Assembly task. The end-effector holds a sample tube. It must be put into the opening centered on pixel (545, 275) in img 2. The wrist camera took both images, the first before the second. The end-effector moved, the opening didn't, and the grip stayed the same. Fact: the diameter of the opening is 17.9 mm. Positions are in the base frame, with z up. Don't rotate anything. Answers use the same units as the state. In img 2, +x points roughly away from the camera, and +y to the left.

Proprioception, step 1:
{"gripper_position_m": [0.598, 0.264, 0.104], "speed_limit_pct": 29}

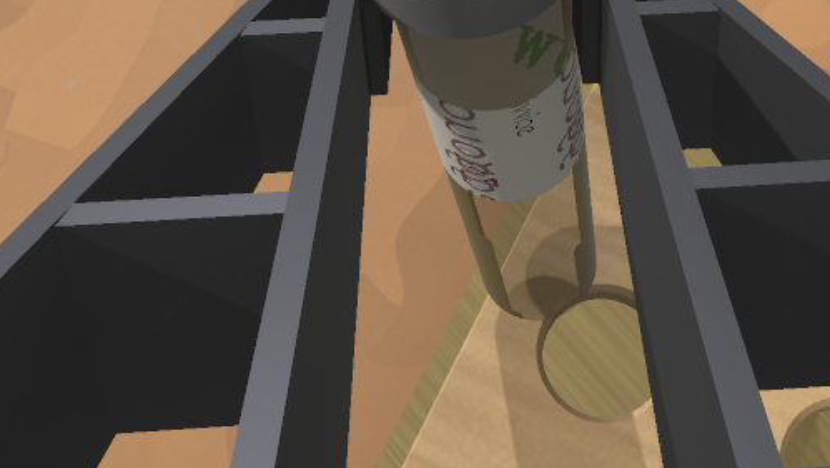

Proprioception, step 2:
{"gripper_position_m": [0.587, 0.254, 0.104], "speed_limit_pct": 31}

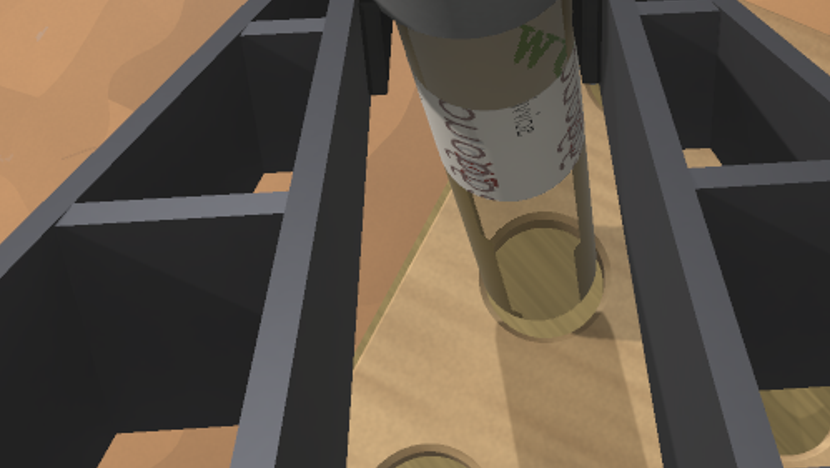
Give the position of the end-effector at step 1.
[0.598, 0.264, 0.104]

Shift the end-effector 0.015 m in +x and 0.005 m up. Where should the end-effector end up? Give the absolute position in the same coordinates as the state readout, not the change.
[0.602, 0.254, 0.109]
